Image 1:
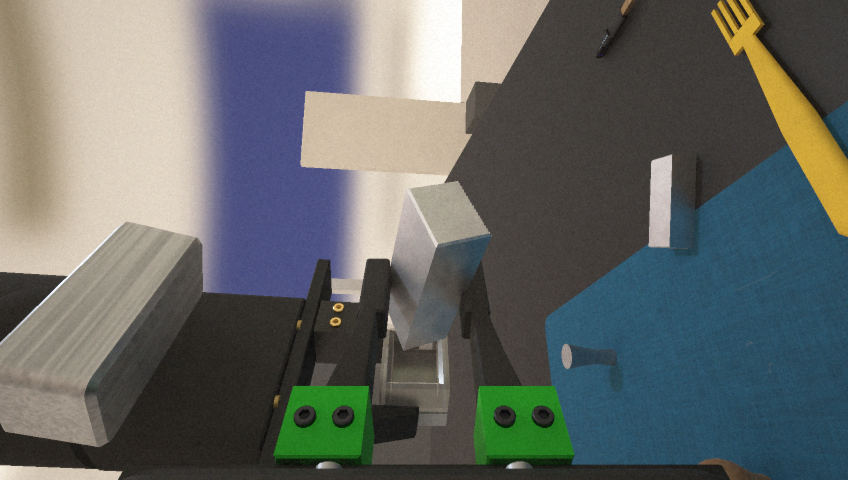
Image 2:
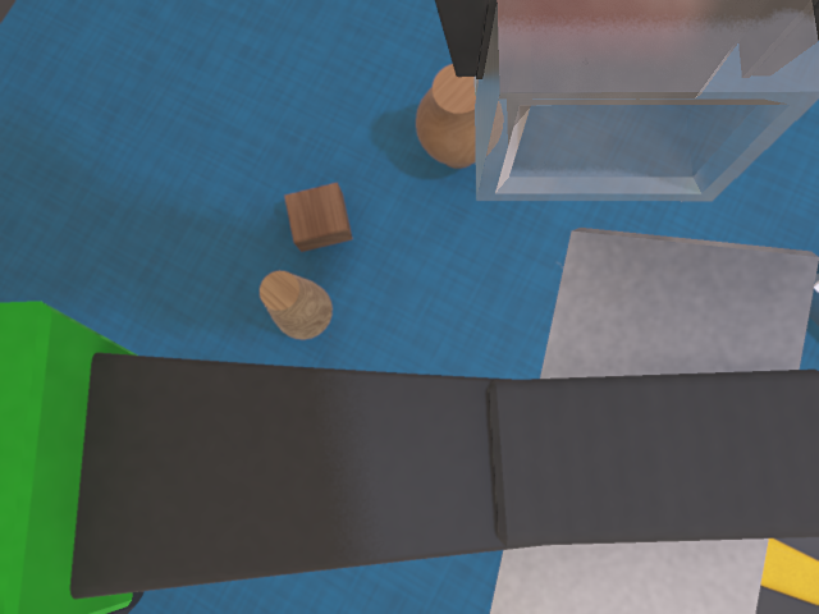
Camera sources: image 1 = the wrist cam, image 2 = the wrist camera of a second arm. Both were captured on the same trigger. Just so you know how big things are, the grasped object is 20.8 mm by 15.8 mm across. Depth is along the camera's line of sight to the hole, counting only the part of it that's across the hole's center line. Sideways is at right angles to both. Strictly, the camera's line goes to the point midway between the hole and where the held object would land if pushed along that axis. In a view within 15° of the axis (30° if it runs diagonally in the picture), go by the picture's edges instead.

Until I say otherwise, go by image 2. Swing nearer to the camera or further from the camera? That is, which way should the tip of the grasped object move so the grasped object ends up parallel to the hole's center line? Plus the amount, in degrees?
4° further
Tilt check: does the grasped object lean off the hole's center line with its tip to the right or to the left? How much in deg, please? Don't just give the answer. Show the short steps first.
Tip at (691, 258)
30 mm back along its center line: (632, 556)
If it were straight, that would be at (722, 575)
The difference has a component of 88.6 px to the left
At about 11.57 px/mm, that's 88.6 / 11.57 = 7.7 mm
Its back end leans asin(7.7 / 30) = 15° that way, so its tip points to the right
Final answer: 15° right
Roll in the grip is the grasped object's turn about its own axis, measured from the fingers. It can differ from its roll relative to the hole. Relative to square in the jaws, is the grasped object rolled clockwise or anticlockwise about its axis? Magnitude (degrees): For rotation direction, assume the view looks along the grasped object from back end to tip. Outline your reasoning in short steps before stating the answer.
Across its tip, its midline runs from (593, 247) to (802, 271)
Square in the fingers, that would run from (594, 238) to (790, 279)
So it's rolled about 22° anticlockwise
Final answer: 22° anticlockwise
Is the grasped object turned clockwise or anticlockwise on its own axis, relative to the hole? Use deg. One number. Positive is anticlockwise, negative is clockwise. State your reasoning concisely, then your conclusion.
Across its tip, its midline runs from (593, 247) to (802, 271)
Matched to the hole, that would run from (594, 237) to (789, 279)
So it's rolled about 24° anticlockwise
Final answer: 24
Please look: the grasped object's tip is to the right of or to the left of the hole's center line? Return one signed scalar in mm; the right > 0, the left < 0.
5.8
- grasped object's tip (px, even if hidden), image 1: (413, 319)
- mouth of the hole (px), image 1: (415, 354)
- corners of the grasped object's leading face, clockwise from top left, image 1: (385, 301), (422, 292), (442, 338), (404, 349)
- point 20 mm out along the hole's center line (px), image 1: (416, 315)
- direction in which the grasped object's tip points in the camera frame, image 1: [-0.18, 0.63, 0.75]
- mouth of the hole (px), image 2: (622, 155)
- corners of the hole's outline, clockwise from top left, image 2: (533, 113), (765, 113), (694, 188), (509, 188)
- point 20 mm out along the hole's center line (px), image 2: (635, 338)
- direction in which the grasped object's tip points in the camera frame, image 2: [0.23, -0.97, 0.09]
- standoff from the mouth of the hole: 11.9 mm
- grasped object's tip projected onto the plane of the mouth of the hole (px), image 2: (680, 151)
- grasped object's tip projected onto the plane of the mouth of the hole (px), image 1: (413, 341)
